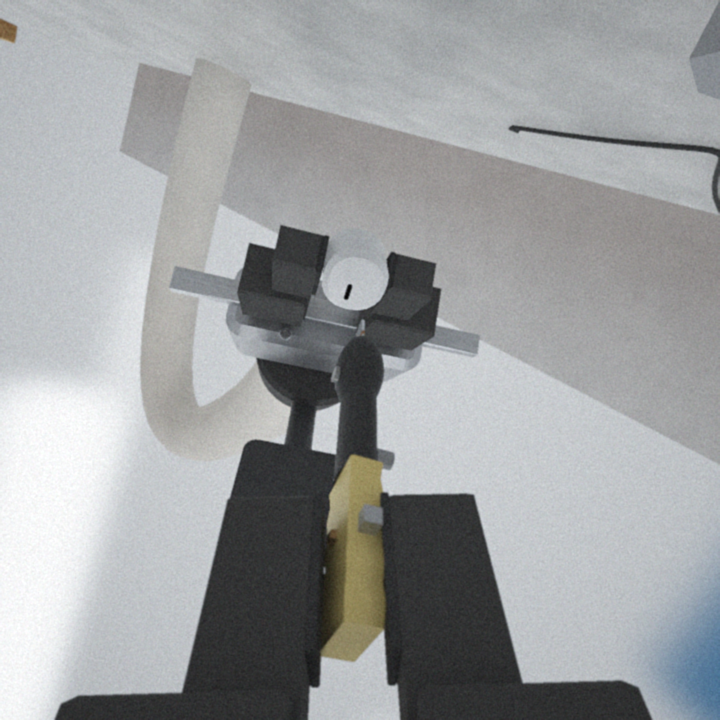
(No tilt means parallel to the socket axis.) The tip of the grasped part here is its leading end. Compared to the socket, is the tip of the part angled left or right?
Right.
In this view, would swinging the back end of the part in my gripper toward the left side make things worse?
Yes
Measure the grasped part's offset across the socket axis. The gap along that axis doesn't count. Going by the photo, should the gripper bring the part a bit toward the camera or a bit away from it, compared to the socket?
A bit toward the camera, 1 mm.
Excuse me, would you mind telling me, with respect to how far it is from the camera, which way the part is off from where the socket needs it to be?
Too far from the camera
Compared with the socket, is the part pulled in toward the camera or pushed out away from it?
Pushed out
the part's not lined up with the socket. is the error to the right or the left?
to the right
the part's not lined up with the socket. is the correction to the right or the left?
to the left
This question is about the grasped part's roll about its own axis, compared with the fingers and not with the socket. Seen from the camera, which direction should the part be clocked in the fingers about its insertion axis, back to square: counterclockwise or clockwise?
counterclockwise
